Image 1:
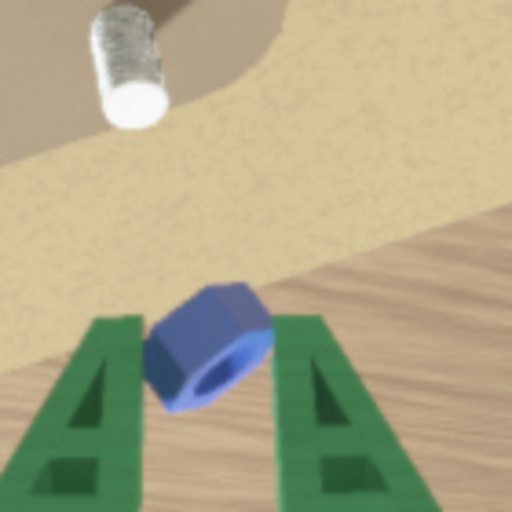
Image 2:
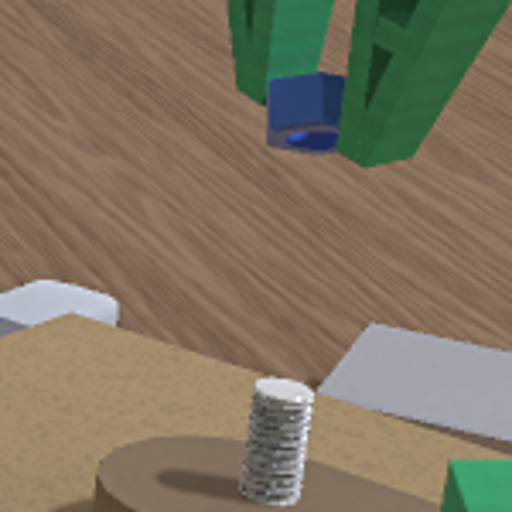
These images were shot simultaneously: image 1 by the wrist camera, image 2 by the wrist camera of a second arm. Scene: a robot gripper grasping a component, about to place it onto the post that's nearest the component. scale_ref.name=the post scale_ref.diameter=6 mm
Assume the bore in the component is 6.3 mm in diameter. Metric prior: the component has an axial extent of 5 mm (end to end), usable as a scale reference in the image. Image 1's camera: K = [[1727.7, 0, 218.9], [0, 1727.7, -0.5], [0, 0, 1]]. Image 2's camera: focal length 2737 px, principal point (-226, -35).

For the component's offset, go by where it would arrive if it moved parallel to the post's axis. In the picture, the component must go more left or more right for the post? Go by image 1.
More left
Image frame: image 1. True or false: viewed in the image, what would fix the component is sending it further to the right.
False
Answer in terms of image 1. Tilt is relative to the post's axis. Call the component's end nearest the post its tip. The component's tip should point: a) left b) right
b
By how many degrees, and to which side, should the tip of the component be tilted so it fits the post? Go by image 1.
24° to the right
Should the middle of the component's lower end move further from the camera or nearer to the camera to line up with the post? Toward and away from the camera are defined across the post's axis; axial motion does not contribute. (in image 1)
Nearer
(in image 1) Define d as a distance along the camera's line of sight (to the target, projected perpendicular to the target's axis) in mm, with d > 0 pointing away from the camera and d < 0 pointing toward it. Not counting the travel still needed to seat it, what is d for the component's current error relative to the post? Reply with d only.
1.4
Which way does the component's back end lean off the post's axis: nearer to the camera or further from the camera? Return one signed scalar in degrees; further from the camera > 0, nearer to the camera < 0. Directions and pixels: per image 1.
20
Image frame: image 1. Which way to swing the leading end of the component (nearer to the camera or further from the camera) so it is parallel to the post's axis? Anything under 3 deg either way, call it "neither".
Further
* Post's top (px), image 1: (136, 106)
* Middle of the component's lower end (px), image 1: (188, 320)
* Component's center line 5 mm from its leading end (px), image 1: (224, 369)
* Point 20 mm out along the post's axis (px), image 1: (168, 270)
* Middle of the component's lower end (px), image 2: (319, 140)
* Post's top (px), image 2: (283, 388)
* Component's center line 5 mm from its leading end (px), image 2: (318, 90)
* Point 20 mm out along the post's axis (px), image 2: (310, 189)
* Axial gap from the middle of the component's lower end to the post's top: 24.4 mm
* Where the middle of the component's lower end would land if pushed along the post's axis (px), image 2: (286, 383)
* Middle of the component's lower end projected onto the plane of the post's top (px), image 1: (147, 115)
